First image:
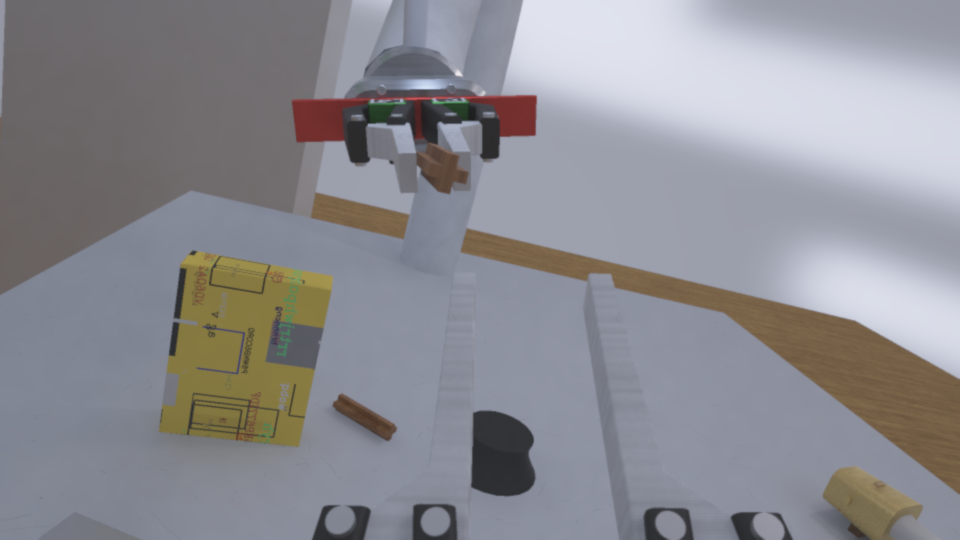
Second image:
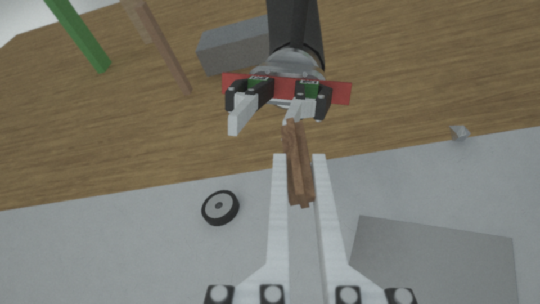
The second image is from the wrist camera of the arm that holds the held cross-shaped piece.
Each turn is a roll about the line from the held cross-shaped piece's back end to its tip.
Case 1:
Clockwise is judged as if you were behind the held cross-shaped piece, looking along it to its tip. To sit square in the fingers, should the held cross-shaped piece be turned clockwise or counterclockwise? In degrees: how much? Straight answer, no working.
clockwise, 16°
